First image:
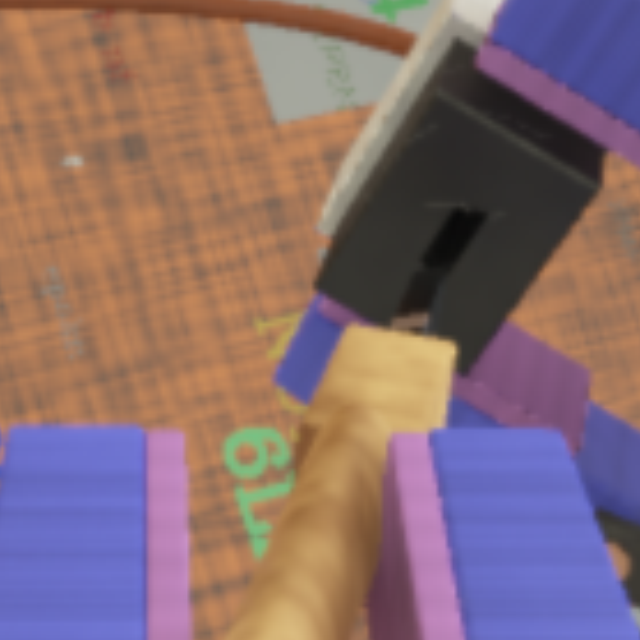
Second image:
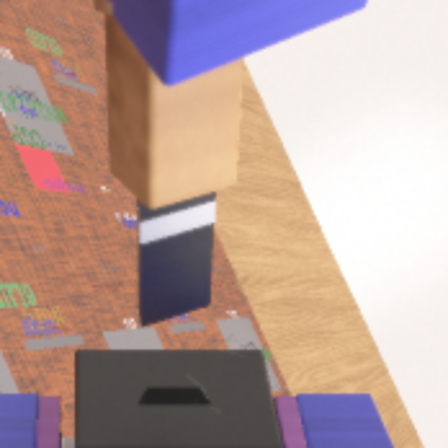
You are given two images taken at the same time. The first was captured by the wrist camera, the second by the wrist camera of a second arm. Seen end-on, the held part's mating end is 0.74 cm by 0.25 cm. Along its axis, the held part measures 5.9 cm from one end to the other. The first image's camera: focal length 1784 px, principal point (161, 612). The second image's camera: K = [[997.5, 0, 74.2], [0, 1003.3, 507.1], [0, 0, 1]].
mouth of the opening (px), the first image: (451, 241)
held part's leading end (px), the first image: (426, 303)
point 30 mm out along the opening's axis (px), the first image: (408, 408)
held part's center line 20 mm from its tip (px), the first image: (376, 427)
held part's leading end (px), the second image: (169, 310)
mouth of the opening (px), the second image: (174, 396)
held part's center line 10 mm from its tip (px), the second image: (171, 214)
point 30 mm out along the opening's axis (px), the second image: (201, 114)
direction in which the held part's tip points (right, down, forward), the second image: [0.06, 0.70, 0.71]
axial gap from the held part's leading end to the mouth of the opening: 10.5 mm
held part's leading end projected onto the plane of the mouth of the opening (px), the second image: (162, 394)
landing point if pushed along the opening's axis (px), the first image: (440, 250)

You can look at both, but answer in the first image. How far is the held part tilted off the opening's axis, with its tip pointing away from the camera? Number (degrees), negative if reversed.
-2

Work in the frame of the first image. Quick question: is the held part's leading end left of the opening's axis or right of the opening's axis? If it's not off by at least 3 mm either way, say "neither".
neither

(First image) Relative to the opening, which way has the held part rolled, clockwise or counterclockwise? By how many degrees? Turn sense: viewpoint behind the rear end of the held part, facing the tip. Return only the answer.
24° counterclockwise

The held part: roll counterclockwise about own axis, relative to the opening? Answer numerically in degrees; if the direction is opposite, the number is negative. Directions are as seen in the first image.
24

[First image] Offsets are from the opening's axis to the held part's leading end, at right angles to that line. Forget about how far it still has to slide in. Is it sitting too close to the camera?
No

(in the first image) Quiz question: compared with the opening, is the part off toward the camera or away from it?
Away from it

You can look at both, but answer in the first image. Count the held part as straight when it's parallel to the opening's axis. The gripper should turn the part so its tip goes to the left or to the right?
So the tip goes to the left.

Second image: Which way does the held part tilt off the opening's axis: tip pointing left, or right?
right

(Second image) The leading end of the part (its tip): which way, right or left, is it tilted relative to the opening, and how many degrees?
Right, 3°

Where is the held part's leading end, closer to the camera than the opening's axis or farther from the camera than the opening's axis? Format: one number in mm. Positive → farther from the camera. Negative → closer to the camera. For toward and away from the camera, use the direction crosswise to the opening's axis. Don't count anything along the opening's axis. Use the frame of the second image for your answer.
0.2
